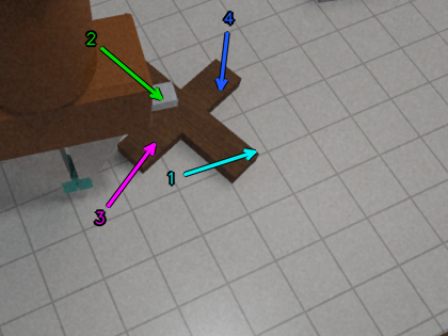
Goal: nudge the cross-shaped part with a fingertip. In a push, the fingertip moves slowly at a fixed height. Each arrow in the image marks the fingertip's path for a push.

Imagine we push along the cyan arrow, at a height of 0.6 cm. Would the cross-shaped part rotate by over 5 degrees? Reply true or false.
true
